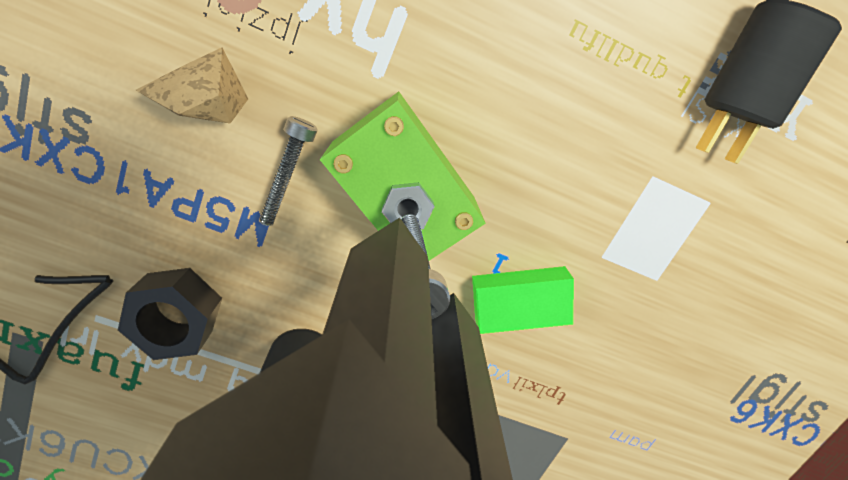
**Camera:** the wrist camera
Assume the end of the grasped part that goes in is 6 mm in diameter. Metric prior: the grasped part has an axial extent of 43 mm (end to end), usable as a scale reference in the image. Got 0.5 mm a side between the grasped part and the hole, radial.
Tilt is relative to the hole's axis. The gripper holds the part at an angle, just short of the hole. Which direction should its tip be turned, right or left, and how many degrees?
Right, 4 degrees
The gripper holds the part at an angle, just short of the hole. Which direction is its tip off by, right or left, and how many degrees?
Left, 4 degrees
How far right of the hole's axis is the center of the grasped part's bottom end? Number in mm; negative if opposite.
0
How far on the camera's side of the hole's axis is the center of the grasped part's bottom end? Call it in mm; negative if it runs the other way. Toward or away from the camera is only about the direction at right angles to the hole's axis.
1
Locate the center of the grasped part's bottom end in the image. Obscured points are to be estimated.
(409, 222)
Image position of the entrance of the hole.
(408, 209)
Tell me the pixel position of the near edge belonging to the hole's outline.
(407, 199)
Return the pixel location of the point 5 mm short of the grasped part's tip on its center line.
(410, 229)
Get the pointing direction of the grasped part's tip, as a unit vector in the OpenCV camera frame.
[-0.10, -0.43, 0.90]
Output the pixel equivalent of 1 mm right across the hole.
3.0
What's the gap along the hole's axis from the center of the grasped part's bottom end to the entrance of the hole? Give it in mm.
13 mm
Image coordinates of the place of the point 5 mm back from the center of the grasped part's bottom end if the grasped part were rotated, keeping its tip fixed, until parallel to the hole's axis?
(409, 228)
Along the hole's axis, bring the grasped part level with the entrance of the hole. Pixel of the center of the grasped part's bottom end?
(409, 208)
